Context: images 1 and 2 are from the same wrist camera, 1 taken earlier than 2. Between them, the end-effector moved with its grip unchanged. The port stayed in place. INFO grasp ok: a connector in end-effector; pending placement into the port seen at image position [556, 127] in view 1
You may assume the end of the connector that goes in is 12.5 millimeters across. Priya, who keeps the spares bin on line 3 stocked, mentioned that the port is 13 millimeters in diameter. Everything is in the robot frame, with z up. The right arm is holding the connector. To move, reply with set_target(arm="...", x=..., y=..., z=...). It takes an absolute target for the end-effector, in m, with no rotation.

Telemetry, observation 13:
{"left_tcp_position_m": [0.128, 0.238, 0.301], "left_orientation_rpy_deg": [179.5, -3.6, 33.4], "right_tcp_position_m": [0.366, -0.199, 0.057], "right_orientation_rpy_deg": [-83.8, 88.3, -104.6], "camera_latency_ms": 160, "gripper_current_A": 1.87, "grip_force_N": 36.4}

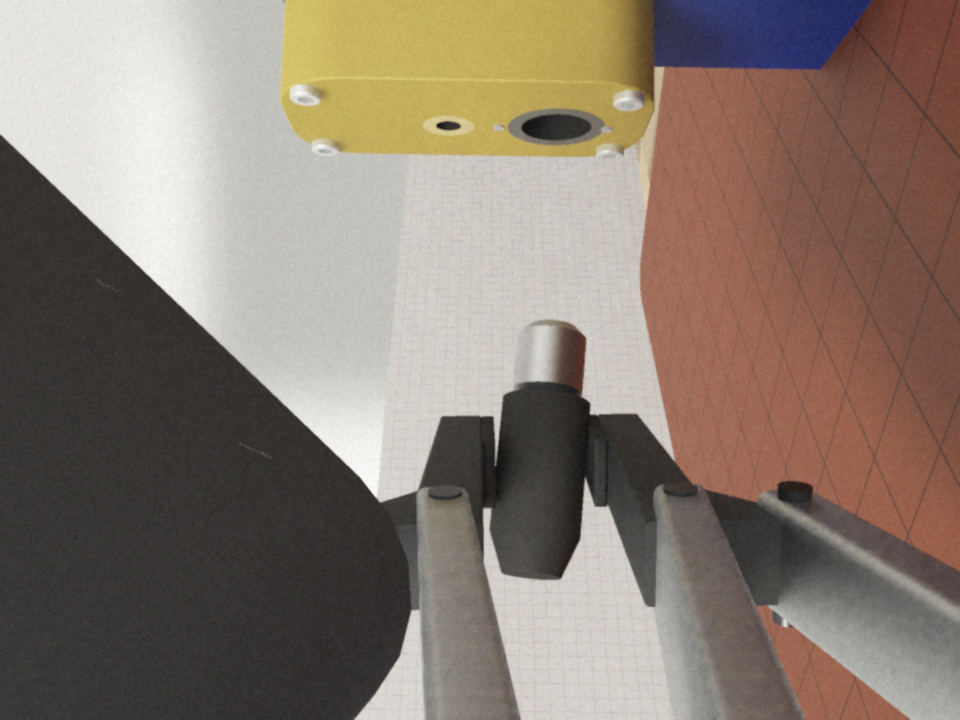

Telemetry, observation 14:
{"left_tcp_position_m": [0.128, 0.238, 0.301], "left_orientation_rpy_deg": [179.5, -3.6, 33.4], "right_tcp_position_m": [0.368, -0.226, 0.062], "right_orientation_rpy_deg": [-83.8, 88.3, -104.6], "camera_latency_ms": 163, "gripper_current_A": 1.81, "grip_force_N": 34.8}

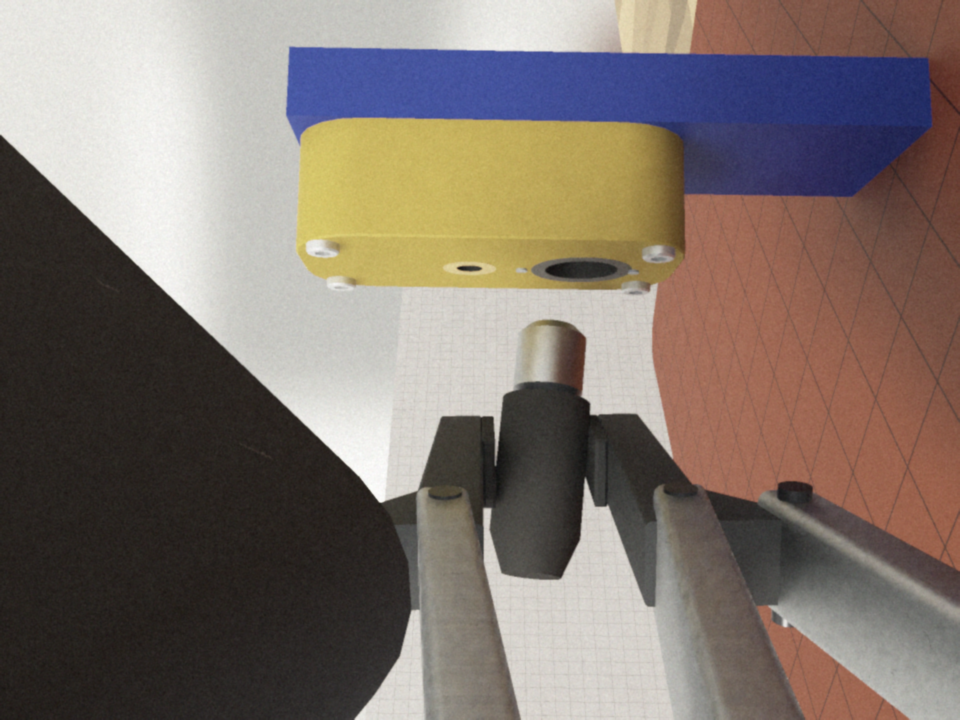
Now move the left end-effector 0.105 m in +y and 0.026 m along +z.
set_target(arm="left", x=0.128, y=0.343, z=0.327)
